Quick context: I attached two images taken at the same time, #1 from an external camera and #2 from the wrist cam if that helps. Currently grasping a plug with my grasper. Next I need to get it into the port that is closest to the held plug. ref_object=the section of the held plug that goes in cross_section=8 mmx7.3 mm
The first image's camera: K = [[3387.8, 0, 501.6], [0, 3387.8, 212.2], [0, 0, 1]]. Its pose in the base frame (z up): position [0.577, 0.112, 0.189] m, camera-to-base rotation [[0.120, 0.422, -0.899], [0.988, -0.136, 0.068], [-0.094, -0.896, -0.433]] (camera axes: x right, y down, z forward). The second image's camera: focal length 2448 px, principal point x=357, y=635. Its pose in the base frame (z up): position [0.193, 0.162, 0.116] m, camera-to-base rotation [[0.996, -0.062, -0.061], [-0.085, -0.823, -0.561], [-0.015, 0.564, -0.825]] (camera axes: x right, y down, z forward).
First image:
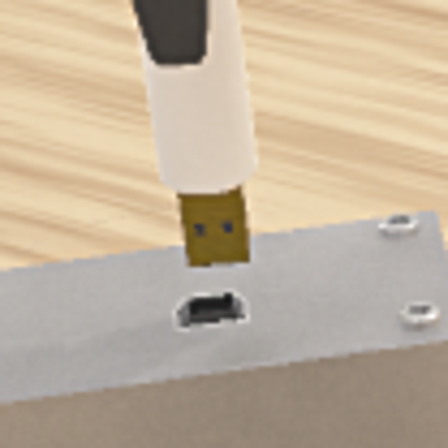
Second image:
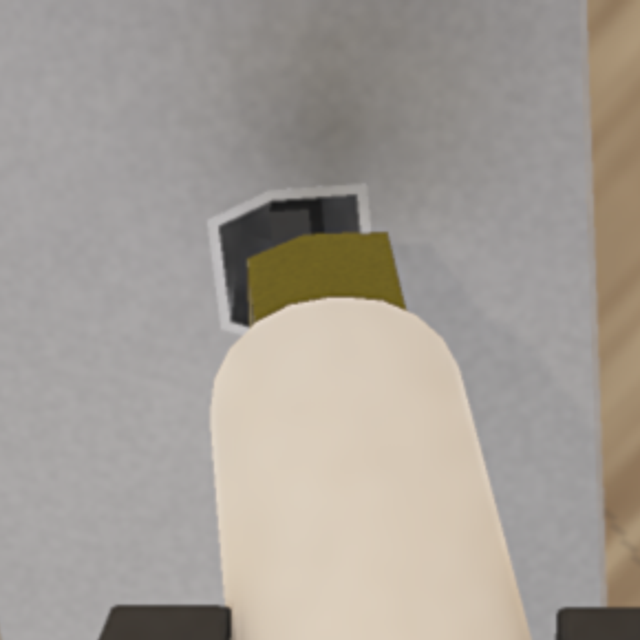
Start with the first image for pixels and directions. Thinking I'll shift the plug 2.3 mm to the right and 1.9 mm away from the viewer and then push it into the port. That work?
Not yet. That move goes the wrong way. Swing the plug's rear end 6° away from the viewer, pivoting on its leading end. Roll it 5° anticlockwise, as seen from its rear end. Shift the plug 2.3 mm to the left and 1.9 mm away from the viewer. Then guide it straight in.
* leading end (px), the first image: x=220, y=251
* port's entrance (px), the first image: x=210, y=309
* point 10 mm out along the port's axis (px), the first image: x=200, y=241
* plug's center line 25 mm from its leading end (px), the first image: x=196, y=81
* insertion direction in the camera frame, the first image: [0.09, 0.90, 0.43]
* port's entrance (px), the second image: x=293, y=269
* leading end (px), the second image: x=318, y=302
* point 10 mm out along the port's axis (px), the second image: x=287, y=352
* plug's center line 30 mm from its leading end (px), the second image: x=371, y=611
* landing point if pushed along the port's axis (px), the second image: x=322, y=228
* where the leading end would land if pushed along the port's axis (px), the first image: x=229, y=313
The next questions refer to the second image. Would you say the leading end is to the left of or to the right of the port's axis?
right
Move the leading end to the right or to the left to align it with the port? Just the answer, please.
left
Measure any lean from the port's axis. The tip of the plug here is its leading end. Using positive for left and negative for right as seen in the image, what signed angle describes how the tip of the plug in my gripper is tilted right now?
6°
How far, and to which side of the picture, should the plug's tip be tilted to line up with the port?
6° to the right
